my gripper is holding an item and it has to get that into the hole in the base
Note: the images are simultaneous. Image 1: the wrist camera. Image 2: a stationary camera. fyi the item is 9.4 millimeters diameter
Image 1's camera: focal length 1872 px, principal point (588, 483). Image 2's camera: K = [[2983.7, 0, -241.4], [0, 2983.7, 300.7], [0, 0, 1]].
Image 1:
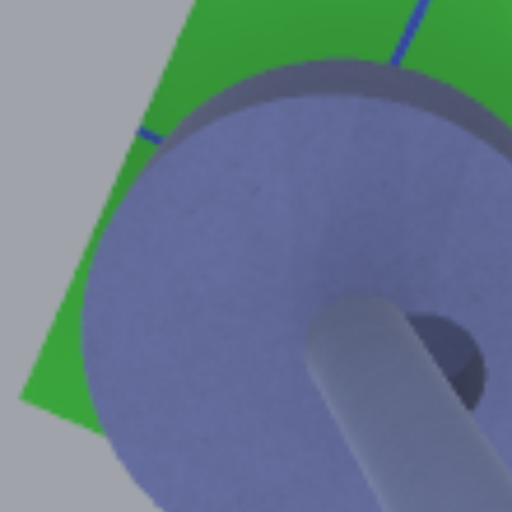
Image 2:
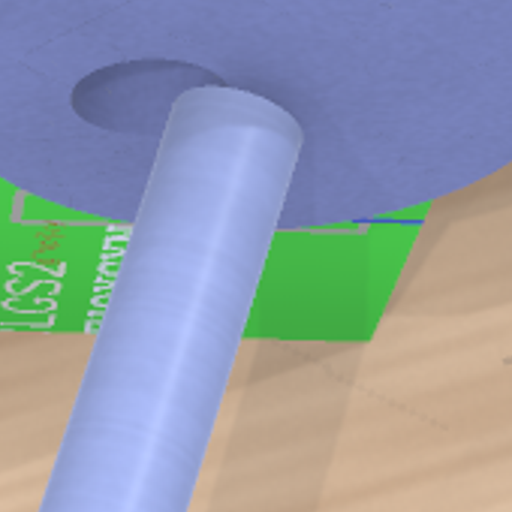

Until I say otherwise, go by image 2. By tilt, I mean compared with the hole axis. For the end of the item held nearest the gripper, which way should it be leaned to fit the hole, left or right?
right

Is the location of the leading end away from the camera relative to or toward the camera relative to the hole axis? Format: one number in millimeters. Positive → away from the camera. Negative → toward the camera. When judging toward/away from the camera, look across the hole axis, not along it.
+1.3

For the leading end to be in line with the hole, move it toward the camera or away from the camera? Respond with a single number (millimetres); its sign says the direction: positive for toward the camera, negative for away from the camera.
+1.3
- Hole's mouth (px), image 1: (421, 375)
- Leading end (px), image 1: (357, 345)
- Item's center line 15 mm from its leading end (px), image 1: (403, 422)
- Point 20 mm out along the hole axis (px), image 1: (420, 457)
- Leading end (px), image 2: (237, 123)
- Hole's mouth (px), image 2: (150, 98)
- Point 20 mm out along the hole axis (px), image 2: (154, 357)
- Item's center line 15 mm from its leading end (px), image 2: (178, 306)
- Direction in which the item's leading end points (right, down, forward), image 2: [0.33, -0.86, 0.38]
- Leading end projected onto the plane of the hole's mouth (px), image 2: (237, 103)
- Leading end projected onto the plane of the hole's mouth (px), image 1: (358, 340)

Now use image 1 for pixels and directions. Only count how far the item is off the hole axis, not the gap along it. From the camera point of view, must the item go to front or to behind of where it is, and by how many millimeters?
To behind, 2.8 mm

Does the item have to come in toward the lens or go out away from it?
out

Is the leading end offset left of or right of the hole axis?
Left

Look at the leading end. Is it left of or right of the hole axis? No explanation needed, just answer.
Left
